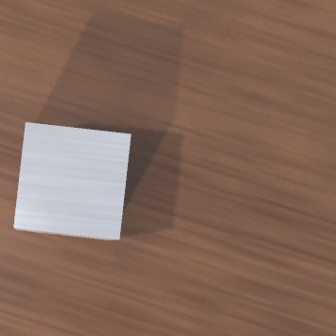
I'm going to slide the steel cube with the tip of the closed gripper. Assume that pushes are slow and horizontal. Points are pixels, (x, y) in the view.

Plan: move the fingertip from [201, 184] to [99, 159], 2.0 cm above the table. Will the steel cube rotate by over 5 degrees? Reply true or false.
true
